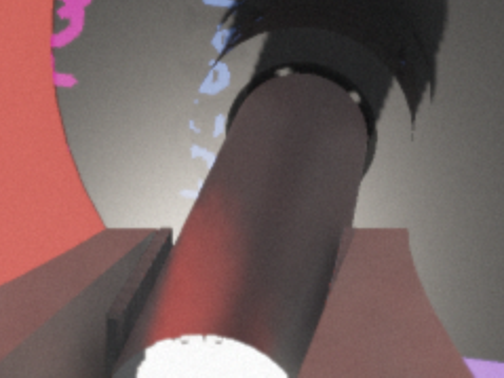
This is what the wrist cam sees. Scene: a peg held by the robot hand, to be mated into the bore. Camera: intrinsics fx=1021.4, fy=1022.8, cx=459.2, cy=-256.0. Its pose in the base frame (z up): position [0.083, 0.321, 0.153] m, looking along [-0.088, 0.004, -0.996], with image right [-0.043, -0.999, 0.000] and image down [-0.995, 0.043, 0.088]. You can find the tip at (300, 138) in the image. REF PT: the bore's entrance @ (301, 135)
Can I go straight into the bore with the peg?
Yes. It's lined up and straight, so slide it straight in.
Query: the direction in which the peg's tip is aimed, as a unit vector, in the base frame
[0.00, 0.00, -1.00]
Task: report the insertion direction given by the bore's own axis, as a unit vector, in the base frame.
[0.00, 0.00, -1.00]
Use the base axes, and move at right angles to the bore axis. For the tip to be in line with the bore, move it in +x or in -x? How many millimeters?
0.1 mm -x
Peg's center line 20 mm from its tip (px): (272, 221)
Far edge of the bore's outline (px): (280, 197)
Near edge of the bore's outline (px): (321, 73)
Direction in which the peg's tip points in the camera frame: [0.00, -0.09, 1.00]
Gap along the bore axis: 1.0 mm
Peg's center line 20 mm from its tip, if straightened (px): (272, 221)
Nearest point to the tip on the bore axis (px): (300, 139)
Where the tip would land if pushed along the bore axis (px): (301, 135)
